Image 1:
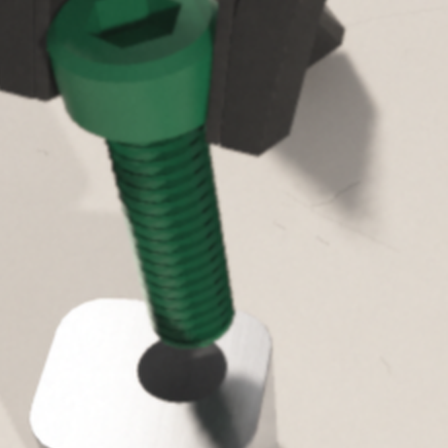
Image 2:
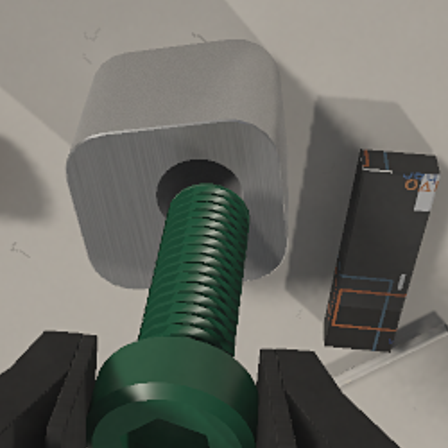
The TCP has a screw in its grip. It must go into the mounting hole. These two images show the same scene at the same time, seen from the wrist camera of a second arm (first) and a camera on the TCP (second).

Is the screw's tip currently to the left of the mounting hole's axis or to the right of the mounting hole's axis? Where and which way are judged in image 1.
right
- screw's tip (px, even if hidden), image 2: (208, 217)
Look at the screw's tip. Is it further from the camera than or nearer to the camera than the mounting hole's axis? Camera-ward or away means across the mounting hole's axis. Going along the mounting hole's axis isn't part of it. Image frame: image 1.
further
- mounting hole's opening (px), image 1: (181, 367)
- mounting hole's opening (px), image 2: (199, 197)
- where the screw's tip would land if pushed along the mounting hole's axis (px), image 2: (212, 185)
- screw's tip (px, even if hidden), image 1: (192, 319)
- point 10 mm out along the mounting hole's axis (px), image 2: (196, 226)
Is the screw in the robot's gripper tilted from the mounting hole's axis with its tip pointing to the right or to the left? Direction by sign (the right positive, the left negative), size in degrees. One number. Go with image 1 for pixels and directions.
2
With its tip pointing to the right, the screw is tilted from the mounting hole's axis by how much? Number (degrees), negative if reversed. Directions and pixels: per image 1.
2
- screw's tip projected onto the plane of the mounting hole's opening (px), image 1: (198, 359)
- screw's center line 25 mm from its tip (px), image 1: (171, 211)
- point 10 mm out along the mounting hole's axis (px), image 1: (175, 331)
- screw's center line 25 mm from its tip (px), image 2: (193, 301)
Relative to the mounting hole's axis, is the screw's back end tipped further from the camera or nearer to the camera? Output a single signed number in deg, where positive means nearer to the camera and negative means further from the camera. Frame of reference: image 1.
-1
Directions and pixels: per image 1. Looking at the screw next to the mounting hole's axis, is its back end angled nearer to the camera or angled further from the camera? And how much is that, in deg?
1° further
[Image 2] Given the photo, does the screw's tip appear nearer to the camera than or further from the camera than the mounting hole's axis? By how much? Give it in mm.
3.1 mm nearer
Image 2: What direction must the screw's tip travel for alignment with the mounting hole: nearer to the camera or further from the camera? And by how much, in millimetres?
3.1 mm further
